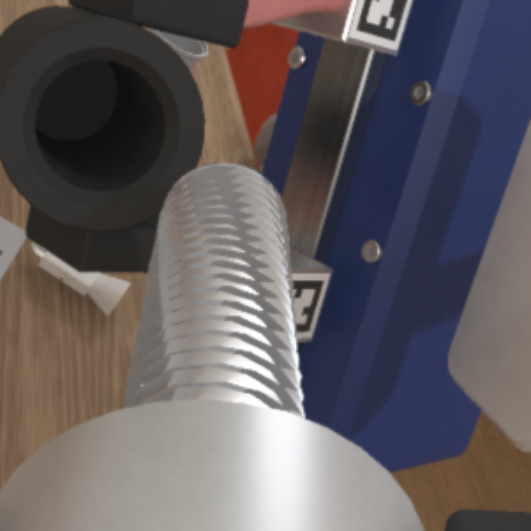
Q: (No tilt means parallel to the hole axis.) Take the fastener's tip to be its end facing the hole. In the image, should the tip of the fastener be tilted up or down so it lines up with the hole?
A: down
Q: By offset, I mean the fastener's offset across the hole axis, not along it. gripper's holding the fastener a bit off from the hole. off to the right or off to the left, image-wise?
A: to the right
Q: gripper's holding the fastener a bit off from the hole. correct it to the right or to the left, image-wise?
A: to the left
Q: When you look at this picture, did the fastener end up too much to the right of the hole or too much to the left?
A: right
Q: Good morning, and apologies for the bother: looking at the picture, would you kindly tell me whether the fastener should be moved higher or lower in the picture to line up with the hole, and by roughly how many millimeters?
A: Higher, by 13 mm
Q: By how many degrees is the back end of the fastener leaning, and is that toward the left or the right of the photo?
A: 16°, toward the left.
